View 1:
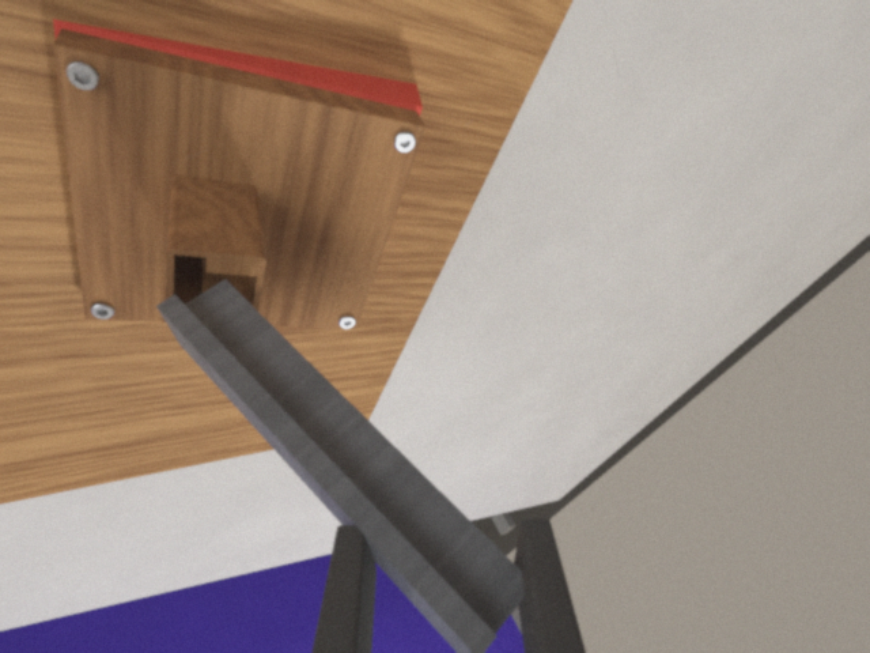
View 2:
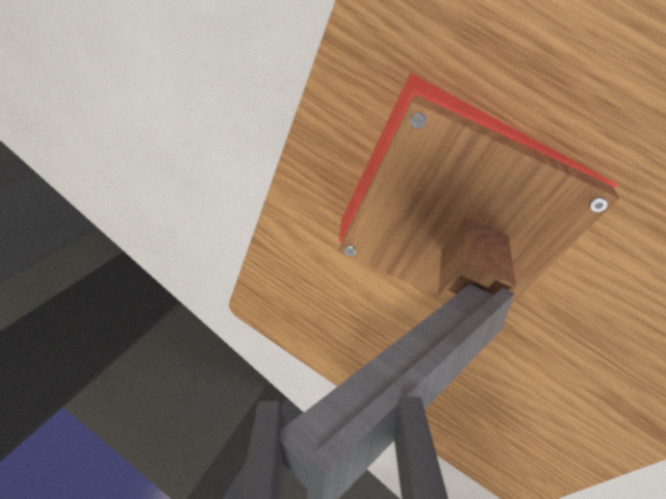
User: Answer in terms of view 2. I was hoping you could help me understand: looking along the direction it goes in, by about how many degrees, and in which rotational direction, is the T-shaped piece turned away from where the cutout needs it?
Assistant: 21° counterclockwise

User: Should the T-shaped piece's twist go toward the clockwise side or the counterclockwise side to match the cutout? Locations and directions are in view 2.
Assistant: clockwise

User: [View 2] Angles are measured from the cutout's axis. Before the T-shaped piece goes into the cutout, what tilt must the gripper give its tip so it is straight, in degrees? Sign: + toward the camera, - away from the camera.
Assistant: +18°

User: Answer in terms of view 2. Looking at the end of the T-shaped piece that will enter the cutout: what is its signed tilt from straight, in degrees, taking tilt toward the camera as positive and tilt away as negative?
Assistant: -18°

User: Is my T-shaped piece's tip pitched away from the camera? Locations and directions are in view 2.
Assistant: Yes.

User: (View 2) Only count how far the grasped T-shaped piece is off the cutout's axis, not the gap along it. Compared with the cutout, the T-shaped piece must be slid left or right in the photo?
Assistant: Left

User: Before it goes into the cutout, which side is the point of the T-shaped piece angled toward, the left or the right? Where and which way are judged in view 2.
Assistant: It's angled toward the right.
